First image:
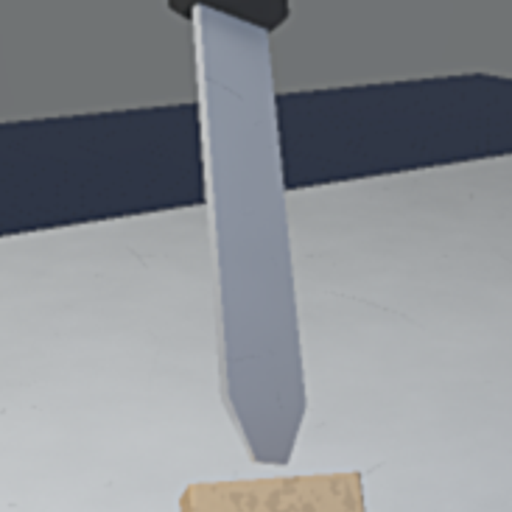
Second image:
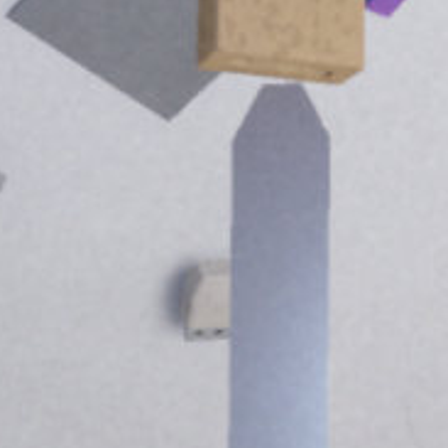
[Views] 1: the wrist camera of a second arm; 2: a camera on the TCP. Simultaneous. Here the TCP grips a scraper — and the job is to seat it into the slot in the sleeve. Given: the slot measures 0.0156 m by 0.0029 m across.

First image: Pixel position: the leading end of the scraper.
[270, 463]

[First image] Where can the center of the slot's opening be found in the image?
[269, 485]

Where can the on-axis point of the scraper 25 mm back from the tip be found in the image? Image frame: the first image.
[253, 281]

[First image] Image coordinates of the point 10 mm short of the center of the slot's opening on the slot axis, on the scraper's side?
[262, 408]

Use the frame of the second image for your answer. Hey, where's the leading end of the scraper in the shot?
[282, 84]

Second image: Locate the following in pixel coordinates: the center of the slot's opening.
[280, 68]

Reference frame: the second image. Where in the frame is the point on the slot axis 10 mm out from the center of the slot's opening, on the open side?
[279, 137]

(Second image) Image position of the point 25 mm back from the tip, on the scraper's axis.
[280, 258]

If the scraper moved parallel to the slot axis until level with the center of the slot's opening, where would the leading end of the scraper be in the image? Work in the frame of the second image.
[282, 66]

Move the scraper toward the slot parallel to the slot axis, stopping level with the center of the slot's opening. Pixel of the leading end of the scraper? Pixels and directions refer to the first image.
[271, 483]

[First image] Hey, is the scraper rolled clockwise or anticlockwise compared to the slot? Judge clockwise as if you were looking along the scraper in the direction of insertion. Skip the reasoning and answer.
anticlockwise

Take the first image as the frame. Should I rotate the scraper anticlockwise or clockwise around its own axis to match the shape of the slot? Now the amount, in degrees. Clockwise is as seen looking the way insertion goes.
32° clockwise

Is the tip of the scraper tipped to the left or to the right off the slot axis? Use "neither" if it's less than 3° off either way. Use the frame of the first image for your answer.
neither

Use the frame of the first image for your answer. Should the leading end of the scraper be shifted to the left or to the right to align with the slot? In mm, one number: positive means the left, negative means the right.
0
